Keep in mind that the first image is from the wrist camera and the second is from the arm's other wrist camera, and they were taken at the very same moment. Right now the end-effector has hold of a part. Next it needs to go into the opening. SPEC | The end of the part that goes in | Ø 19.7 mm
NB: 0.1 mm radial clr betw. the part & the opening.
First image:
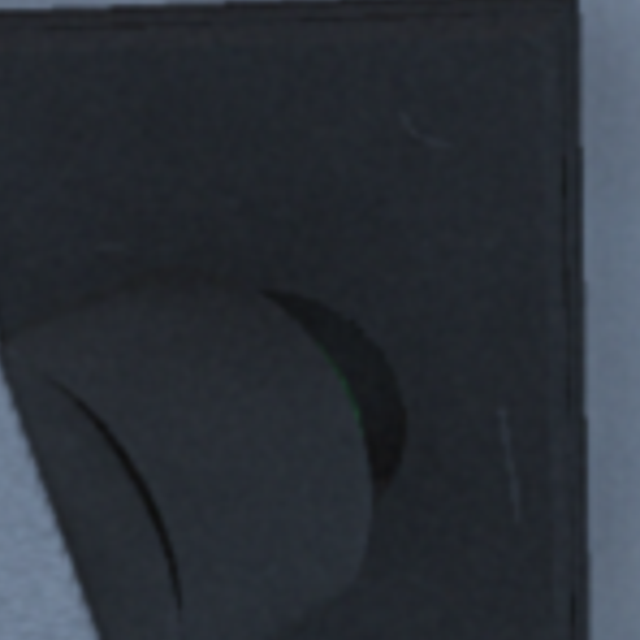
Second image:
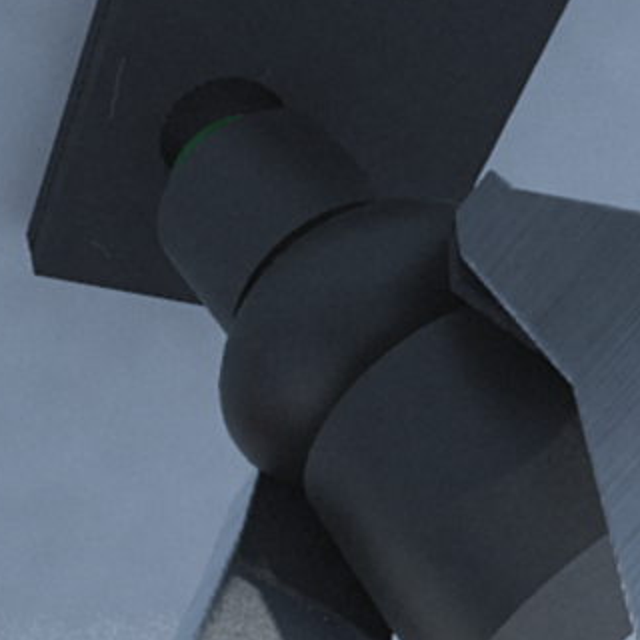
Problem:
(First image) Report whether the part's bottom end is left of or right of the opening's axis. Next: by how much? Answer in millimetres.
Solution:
right, 1 mm

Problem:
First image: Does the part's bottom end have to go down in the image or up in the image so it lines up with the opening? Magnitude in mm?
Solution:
down, 2 mm

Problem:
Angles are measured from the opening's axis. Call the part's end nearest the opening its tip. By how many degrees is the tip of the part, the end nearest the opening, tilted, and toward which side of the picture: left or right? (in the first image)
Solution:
18° to the right

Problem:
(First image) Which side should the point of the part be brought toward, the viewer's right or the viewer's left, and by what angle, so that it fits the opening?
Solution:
The viewer's left, 18°

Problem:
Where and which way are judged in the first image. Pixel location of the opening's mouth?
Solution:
[277, 414]

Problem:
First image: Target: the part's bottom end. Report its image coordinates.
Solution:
[261, 430]

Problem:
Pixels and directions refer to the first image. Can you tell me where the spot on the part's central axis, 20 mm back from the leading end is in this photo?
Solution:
[89, 520]

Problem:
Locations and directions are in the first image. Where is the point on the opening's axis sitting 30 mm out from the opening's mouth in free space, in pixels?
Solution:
[140, 592]

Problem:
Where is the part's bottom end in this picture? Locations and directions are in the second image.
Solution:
[228, 170]

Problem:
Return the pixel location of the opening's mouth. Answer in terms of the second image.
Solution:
[227, 142]

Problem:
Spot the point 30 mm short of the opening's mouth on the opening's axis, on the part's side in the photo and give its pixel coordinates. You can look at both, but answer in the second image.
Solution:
[280, 246]

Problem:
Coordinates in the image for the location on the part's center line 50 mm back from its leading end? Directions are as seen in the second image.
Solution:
[423, 402]

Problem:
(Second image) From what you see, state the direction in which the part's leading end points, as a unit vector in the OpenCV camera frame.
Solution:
[-0.57, -0.67, 0.48]

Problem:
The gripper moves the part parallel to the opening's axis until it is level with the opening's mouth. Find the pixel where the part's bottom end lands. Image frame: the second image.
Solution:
[218, 150]

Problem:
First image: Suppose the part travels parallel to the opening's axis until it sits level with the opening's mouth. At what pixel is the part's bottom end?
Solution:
[287, 396]

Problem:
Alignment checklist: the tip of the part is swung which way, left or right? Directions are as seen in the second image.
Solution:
left

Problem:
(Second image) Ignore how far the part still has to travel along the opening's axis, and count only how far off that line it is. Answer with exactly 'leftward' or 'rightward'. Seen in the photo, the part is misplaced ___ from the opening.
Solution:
leftward
